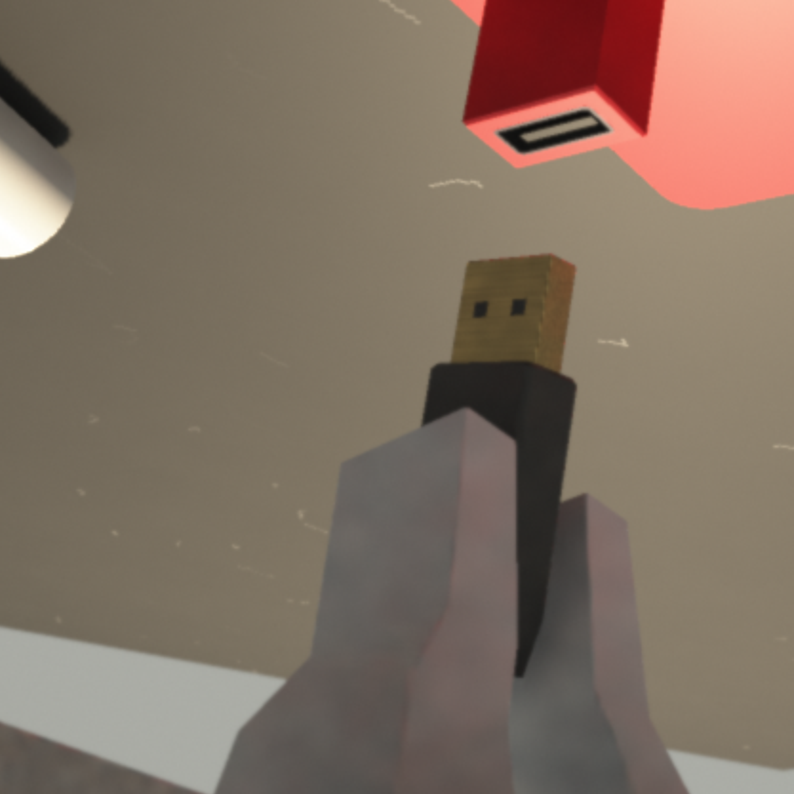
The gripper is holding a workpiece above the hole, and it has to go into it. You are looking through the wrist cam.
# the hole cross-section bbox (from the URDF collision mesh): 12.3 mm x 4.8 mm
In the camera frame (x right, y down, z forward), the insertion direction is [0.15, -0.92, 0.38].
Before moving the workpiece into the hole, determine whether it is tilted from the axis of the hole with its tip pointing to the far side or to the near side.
Near side

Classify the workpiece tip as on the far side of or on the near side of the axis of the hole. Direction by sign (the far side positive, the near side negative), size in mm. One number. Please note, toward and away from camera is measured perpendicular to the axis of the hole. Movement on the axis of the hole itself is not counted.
2

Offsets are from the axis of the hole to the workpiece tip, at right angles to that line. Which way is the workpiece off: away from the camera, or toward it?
away

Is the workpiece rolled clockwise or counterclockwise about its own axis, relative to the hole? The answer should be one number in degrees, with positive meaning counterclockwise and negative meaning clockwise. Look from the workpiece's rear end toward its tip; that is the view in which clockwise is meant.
2

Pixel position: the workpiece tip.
[520, 263]

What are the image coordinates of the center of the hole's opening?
[553, 131]

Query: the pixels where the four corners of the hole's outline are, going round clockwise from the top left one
[495, 132], [587, 107], [611, 130], [521, 153]

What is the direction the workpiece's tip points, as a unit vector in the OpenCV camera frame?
[0.15, -0.97, 0.21]

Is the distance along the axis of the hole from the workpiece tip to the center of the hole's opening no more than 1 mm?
No

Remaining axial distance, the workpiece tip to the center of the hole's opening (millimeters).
16 mm

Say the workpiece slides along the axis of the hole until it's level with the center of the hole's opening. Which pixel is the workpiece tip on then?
[541, 139]
